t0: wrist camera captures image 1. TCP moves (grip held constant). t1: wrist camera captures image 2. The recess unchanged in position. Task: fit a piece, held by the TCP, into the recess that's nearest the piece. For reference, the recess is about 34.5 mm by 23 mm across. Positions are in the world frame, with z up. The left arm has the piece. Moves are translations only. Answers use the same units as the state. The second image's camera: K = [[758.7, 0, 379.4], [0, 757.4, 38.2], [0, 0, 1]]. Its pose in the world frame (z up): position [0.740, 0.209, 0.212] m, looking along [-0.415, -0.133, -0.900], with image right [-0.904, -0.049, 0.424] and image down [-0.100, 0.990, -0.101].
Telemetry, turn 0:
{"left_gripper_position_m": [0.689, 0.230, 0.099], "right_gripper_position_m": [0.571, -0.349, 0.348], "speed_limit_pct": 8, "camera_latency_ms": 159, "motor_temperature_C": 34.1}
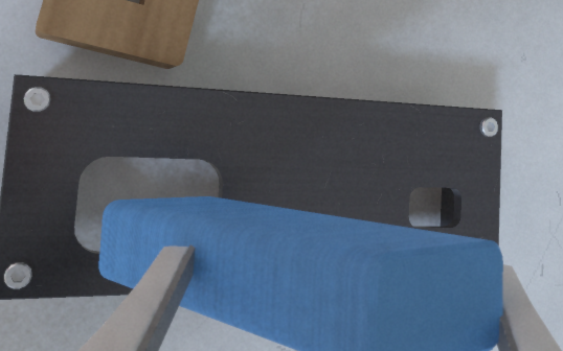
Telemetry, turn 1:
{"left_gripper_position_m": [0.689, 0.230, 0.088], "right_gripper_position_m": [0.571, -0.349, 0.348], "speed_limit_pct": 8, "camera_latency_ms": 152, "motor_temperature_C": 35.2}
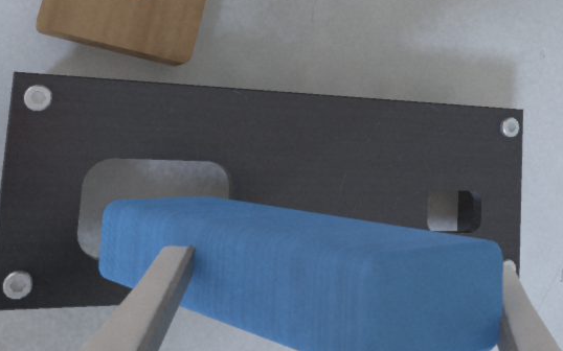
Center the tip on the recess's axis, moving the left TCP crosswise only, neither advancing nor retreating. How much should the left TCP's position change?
[-0.001, -0.004, 0.000]

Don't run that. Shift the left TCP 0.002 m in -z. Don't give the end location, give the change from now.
[0.000, 0.000, -0.002]
